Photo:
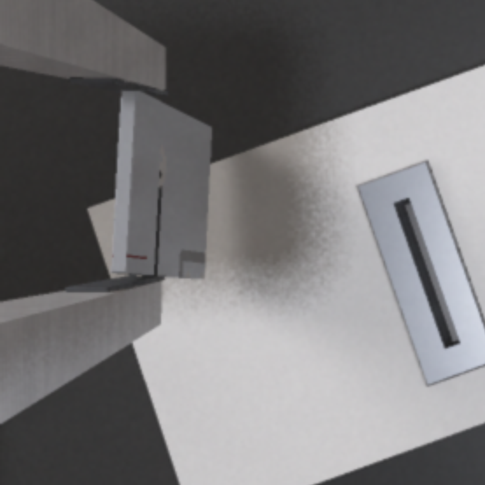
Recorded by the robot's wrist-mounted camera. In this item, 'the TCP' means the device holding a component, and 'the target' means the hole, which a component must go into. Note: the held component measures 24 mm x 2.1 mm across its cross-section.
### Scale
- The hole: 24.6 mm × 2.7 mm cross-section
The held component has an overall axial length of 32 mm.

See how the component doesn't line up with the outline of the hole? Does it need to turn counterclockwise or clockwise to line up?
counterclockwise

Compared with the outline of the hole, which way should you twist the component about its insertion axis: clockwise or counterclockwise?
Twist it counterclockwise.

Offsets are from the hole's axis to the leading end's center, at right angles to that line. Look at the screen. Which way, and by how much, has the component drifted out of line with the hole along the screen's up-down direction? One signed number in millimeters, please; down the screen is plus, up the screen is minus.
-11.1 mm

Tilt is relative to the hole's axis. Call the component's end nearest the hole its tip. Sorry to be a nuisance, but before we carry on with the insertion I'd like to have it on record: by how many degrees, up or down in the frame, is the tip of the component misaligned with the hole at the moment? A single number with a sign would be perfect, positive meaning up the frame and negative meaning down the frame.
-3°

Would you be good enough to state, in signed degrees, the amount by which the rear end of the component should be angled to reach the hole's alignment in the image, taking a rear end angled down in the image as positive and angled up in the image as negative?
+3°

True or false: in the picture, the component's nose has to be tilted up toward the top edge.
True

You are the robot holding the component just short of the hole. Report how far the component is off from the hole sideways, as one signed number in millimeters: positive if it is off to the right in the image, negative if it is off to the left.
-35.4 mm

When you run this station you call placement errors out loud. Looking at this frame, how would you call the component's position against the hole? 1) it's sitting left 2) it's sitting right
1
